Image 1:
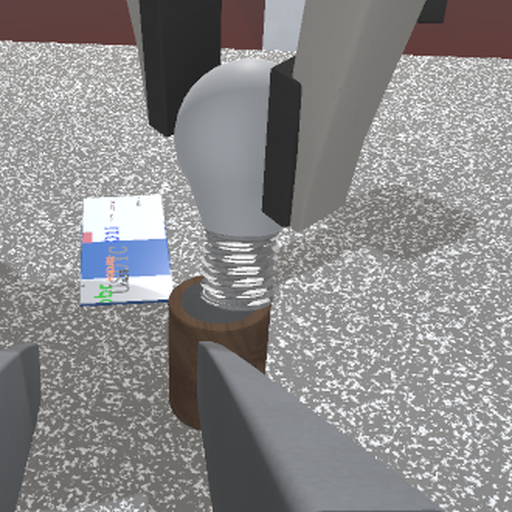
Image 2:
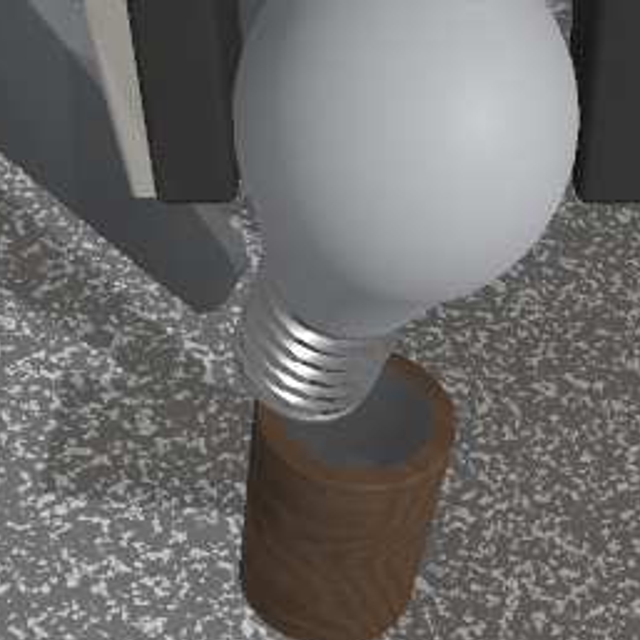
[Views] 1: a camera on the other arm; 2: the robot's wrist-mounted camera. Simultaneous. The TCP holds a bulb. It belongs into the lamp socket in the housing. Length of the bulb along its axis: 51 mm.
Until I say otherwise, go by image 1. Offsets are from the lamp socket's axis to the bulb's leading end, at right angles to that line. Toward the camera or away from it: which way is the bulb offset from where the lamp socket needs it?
Toward
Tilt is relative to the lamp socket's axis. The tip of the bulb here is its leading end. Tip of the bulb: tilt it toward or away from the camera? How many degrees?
Away, 14°
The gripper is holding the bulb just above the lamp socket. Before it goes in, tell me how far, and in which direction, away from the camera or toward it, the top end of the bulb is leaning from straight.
14 degrees, away from the camera
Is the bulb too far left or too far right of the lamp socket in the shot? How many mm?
Right, 4 mm
